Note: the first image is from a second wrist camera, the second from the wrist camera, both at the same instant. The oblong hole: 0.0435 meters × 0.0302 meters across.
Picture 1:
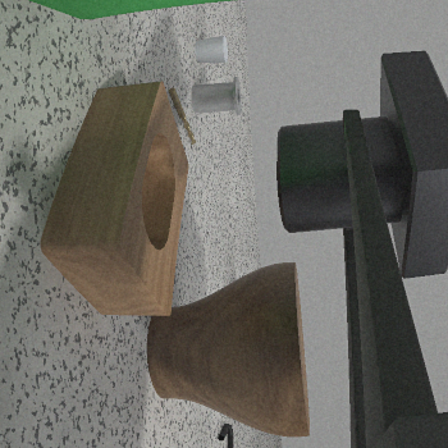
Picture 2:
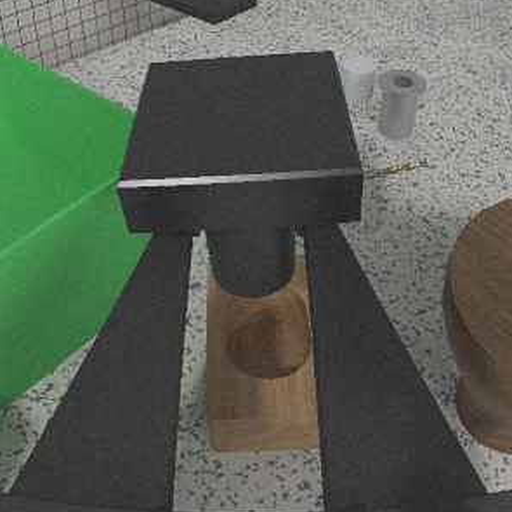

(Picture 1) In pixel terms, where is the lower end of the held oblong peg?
(282, 178)
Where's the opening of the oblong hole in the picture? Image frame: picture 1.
(160, 189)
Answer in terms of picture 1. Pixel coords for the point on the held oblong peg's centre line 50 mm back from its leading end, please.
(434, 163)
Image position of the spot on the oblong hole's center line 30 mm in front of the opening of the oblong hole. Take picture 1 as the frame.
(244, 184)
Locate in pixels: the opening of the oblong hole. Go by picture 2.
(267, 328)
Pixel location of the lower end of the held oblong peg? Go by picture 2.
(253, 250)
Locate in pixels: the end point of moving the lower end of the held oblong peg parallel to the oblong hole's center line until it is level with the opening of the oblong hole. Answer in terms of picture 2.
(253, 334)
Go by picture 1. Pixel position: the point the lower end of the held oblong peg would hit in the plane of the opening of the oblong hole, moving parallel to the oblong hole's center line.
(154, 186)
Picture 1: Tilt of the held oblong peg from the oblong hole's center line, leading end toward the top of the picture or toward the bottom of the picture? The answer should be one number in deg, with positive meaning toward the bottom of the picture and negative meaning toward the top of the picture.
2
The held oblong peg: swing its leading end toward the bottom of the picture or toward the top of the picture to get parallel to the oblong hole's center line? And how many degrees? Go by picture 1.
Up, 2°
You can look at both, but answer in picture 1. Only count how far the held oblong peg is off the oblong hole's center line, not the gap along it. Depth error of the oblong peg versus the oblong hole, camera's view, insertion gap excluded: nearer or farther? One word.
nearer
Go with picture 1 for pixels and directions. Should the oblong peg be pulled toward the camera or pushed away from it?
pushed
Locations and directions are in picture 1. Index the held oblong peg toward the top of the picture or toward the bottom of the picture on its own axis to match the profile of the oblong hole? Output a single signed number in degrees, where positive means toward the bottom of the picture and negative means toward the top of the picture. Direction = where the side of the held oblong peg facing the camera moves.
2
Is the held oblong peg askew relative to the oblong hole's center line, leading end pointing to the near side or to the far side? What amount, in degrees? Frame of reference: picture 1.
Far side, 4°
